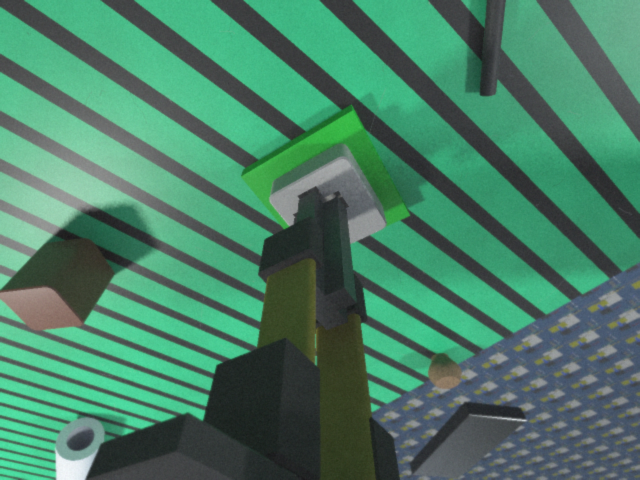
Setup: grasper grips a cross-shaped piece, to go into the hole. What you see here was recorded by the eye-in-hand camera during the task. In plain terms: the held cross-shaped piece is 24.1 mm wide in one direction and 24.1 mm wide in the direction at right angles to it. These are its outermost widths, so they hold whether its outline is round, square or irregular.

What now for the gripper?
It's lined up and straight, so push it straight in.
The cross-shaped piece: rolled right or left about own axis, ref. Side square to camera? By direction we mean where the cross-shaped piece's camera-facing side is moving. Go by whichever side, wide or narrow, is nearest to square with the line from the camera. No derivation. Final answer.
left
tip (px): (320, 214)
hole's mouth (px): (320, 210)
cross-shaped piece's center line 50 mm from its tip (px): (320, 290)
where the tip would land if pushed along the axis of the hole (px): (320, 210)
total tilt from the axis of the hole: 1°
